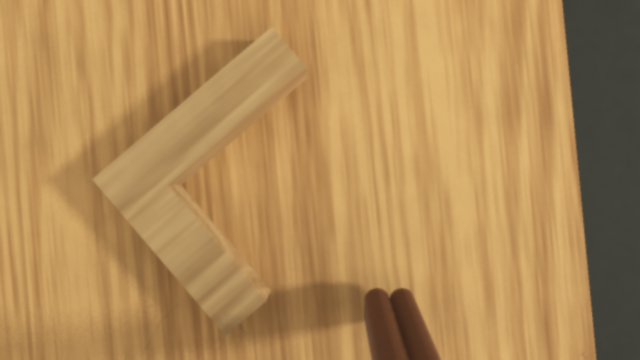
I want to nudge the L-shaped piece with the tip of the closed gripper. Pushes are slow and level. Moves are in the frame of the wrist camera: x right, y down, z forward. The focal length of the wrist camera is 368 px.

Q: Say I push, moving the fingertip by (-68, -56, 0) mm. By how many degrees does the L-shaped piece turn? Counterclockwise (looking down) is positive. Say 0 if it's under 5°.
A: 14

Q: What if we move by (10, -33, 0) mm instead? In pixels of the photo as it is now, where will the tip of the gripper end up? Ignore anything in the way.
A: (419, 203)
